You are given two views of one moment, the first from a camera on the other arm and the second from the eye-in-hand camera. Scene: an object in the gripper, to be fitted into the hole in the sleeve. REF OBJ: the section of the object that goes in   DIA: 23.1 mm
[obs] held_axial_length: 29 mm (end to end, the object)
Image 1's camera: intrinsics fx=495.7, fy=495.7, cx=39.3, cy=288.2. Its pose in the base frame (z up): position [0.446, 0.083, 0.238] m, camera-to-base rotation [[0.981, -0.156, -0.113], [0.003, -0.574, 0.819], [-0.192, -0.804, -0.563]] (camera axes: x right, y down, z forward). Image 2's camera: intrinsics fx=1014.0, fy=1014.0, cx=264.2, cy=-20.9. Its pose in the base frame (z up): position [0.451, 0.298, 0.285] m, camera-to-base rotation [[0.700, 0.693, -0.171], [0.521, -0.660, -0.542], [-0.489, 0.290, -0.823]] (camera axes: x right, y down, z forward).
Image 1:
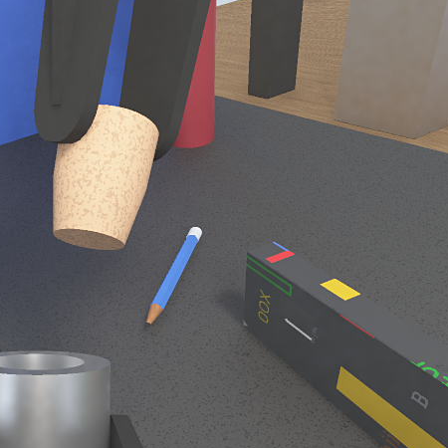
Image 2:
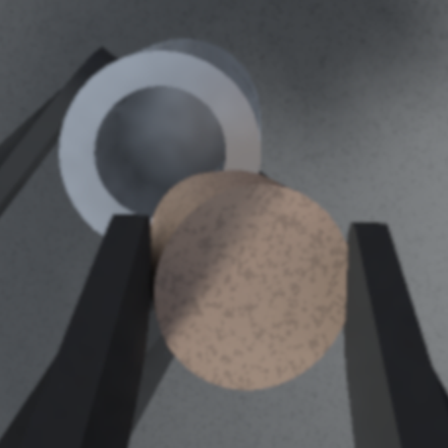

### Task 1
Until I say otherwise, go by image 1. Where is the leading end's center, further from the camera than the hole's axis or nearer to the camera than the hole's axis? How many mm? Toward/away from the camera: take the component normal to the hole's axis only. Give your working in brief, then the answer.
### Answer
Leading end at [88, 239], hole at [36, 361]
Gap along the axis ≈ 29.6 mm
Pushed straight in, it lands at [87, 361]
Its miss has a component of 0.7 px further from the camera
Scale that way ≈ 0.67 px/mm
Offset = 0.7 / 0.67 = 1.0 mm
=> 1.0 mm further

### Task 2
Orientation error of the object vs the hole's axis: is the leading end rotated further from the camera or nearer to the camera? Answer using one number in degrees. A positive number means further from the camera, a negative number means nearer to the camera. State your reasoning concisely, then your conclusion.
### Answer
If it were straight, the object would be seen about 95° from end-on
It's seen about 104° from end-on
Its tail end leans 104 - 95 = 9° further from the camera, so its leading end points nearer to the camera
=> -9

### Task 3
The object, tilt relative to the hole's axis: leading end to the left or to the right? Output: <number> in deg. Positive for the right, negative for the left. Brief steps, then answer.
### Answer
Leading end at [88, 239]
20 mm back along its center line: [103, 162]
If it were straight, that would be at [88, 157]
The difference has a component of 15.1 px to the right
At about 4.08 px/mm, that's 15.1 / 4.08 = 3.7 mm
Its tail end leans asin(3.7 / 20) = 11° that way, so its leading end points to the left
=> -11
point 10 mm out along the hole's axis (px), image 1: [36, 320]
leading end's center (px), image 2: [209, 232]
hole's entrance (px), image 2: [160, 151]
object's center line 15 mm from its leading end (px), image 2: [231, 258]
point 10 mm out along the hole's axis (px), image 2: [154, 160]
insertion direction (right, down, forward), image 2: [-0.01, 0.02, 1.00]
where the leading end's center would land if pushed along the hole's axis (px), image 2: [217, 194]

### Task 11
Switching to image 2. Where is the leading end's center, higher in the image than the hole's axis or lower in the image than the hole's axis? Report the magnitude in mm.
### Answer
7.5 mm lower

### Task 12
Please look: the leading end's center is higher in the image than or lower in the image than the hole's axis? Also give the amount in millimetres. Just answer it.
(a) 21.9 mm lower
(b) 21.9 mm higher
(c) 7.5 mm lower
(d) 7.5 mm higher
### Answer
c
